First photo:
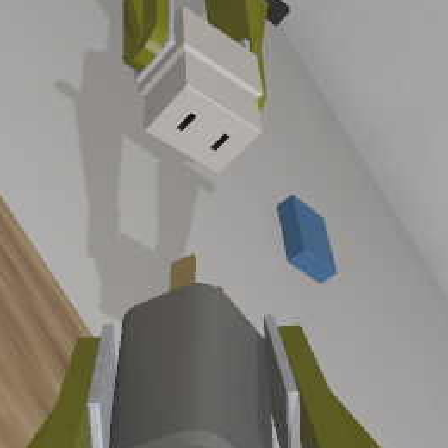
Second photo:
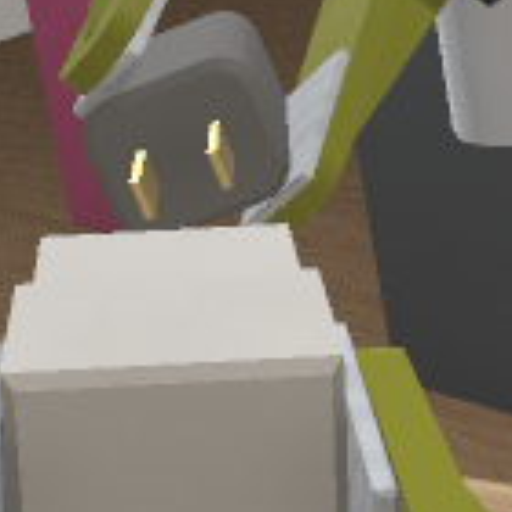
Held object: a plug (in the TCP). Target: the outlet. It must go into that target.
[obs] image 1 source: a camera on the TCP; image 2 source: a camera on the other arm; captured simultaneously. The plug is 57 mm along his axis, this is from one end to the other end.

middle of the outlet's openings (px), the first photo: (203, 132)
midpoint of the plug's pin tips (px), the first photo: (197, 275)
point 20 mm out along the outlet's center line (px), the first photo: (206, 176)
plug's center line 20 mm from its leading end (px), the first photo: (195, 339)
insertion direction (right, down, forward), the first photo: [-0.03, -0.67, 0.74]
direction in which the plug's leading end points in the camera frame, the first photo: [0.03, -0.64, 0.77]
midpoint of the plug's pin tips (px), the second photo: (180, 186)
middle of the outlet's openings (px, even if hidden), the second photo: (168, 313)
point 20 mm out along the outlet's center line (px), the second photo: (165, 254)
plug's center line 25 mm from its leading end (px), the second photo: (187, 140)
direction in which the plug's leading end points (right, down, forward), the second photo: [-0.06, 0.22, -0.97]
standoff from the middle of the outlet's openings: 56.4 mm
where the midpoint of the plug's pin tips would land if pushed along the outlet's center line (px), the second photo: (194, 332)
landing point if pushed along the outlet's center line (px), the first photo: (190, 133)

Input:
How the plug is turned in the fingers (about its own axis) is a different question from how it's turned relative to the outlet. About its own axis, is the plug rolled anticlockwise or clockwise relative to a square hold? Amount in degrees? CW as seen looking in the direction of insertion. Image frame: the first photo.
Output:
anticlockwise, 30°

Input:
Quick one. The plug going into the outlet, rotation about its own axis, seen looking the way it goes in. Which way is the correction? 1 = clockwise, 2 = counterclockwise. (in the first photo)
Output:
2

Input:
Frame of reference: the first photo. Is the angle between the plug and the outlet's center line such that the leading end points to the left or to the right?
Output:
right

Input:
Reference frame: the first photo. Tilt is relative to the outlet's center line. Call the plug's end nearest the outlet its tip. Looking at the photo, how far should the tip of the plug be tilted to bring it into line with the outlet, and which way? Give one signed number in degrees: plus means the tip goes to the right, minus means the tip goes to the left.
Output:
-3°

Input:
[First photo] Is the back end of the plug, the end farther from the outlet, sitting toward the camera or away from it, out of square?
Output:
Toward the camera

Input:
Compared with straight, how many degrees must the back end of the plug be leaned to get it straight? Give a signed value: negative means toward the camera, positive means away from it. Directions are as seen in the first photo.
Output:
+3°
